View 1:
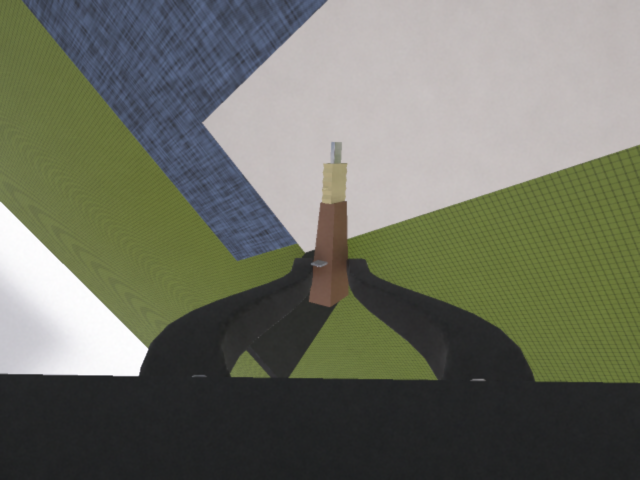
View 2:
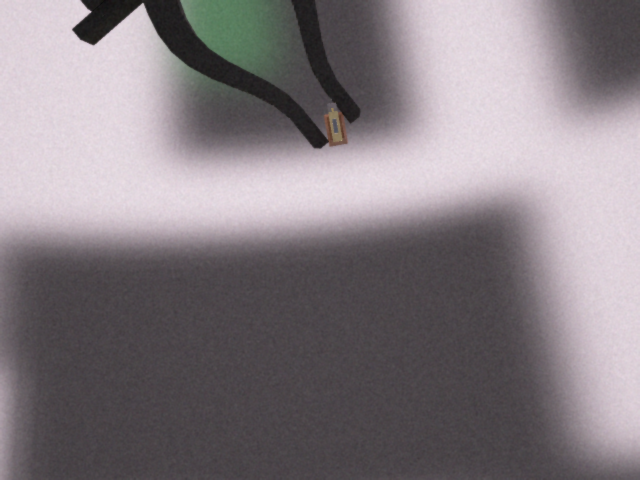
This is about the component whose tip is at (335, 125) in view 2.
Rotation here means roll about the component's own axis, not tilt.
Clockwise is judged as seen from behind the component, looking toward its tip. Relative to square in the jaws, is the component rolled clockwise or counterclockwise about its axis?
Counterclockwise
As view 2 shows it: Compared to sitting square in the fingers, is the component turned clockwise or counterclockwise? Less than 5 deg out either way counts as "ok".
Clockwise
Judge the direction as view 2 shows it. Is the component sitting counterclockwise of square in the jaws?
No
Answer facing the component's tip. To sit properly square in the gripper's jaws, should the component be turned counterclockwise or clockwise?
Counterclockwise
